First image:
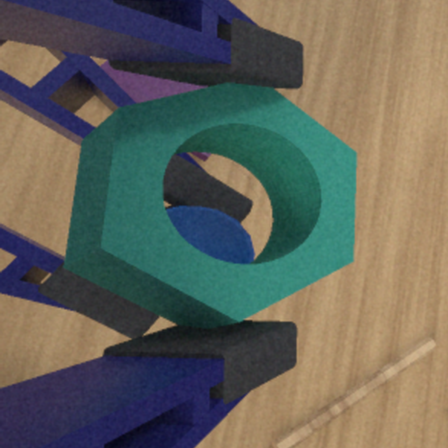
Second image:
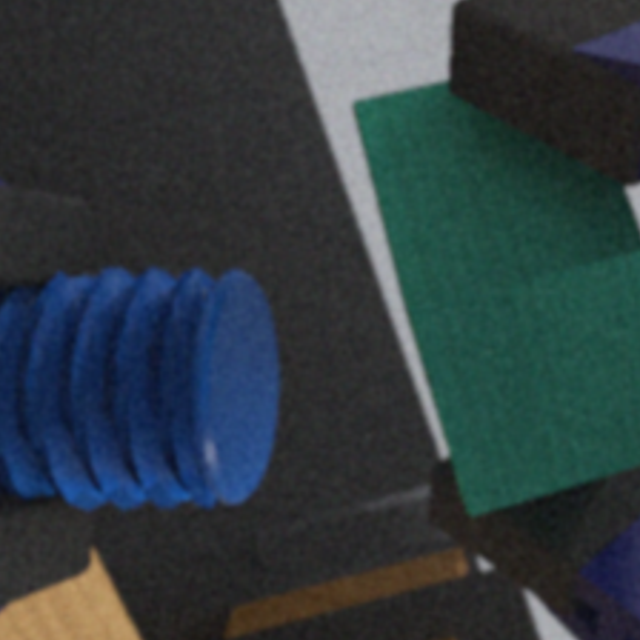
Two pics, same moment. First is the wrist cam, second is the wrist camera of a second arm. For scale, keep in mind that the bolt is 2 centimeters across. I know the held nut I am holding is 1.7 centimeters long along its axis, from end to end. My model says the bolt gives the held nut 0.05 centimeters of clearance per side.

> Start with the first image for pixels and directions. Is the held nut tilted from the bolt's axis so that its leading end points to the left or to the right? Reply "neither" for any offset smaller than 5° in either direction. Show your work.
Leading end at (202, 215)
10 mm back along its center line: (228, 202)
If it were straight, that would be at (207, 211)
The difference has a component of 20.4 px to the right
At about 8.01 px/mm, that's 20.4 / 8.01 = 2.5 mm
Its rear end leans asin(2.5 / 10) = 14° that way, so its leading end points to the left
Answer: left
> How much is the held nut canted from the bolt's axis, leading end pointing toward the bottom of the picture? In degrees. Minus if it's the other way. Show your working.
Leading end at (202, 215)
10 mm back along its center line: (228, 202)
If it were straight, that would be at (207, 211)
The difference has a component of 9.9 px toward the top of the picture
At about 6.66 px/mm, that's 9.9 / 6.66 = 1.5 mm
Its rear end leans asin(1.5 / 10) = 9° that way, so its leading end points toward the bottom of the picture
Answer: 9
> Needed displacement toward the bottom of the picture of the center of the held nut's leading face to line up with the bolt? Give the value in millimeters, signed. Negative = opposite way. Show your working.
Leading end at (202, 215), bolt at (189, 260)
Gap along the axis ≈ 14.2 mm
Pushed straight on, it lands at (196, 219)
Its miss has a component of 41.0 px toward the top of the picture
Scale that way ≈ 5.69 px/mm
Offset = 41.0 / 5.69 = 7.2 mm
Answer: 7.2
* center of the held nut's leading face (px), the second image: (414, 311)
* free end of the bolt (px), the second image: (247, 386)
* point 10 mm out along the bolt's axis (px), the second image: (370, 386)
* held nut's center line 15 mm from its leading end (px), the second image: (591, 264)
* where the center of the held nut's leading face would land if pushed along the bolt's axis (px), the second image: (233, 311)
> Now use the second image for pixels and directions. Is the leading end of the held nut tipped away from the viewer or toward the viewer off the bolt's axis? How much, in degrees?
toward, 7°
